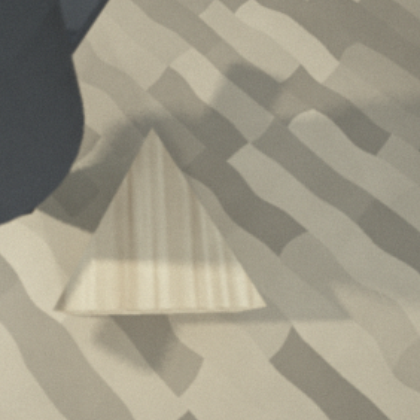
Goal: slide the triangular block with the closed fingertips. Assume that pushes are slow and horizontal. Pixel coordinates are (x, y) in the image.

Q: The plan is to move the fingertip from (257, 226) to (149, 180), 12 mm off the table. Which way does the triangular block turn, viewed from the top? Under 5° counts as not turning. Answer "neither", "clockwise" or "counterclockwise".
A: counterclockwise

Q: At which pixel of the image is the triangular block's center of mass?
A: (154, 251)

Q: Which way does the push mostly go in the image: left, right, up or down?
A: left
